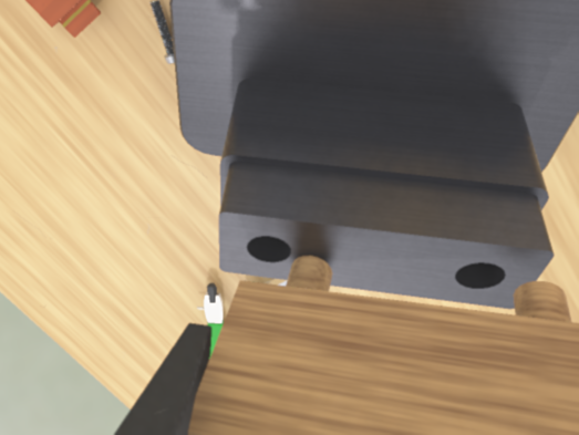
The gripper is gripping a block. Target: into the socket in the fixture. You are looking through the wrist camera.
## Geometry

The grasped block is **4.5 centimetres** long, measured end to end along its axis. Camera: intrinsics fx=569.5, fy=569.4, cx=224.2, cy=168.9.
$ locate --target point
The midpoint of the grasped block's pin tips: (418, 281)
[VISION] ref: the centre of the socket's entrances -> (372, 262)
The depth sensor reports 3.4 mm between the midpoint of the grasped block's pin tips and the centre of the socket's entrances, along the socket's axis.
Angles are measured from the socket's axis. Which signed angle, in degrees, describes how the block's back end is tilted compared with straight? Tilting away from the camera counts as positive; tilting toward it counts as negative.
-11°
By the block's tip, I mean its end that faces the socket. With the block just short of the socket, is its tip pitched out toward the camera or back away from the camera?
Back away from the camera
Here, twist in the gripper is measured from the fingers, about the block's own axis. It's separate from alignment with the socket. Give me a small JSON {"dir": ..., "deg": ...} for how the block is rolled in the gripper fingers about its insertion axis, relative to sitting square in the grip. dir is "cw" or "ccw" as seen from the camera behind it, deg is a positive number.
{"dir": "ccw", "deg": 10}
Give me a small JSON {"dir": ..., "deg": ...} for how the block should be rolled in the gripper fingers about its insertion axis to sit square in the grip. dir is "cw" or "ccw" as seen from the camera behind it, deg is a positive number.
{"dir": "cw", "deg": 10}
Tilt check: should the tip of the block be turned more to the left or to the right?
left
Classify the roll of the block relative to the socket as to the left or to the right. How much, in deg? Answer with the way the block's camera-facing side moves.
Left, 11°
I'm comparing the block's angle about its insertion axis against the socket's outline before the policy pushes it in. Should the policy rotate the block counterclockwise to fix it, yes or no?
No.
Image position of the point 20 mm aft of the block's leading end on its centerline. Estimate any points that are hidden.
(414, 366)
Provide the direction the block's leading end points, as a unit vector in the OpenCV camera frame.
[0.30, -0.58, 0.76]
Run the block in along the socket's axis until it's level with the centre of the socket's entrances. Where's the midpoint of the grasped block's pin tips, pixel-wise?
(417, 267)
